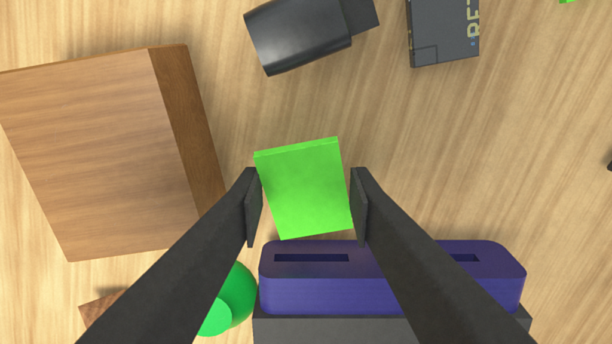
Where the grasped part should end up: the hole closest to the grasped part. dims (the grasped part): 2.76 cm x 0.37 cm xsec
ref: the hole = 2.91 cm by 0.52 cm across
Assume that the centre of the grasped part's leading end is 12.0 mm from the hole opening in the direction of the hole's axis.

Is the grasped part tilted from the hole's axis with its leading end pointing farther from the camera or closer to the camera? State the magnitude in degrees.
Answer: farther, 13°
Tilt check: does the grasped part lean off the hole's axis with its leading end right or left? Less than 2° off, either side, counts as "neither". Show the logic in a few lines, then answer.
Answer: Leading end at (316, 231)
30 mm back along its center line: (299, 165)
If it were straight, that would be at (317, 156)
The difference has a component of 17.3 px left
At about 2.94 px/mm, that's 17.3 / 2.94 = 5.9 mm
Its tail end leans asin(5.9 / 30) = 11° that way, so its leading end points right
So: right
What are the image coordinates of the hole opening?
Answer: (311, 257)
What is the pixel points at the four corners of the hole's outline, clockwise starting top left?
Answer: (274, 253), (347, 253), (349, 261), (273, 261)
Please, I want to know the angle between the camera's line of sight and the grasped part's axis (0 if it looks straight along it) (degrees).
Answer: 47°
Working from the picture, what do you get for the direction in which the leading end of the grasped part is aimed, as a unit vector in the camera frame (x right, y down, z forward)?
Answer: [0.20, 0.81, 0.54]
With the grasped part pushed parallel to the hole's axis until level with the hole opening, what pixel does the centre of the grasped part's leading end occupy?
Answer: (316, 257)
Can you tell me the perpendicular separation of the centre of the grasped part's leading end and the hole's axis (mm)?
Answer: 1.9 mm
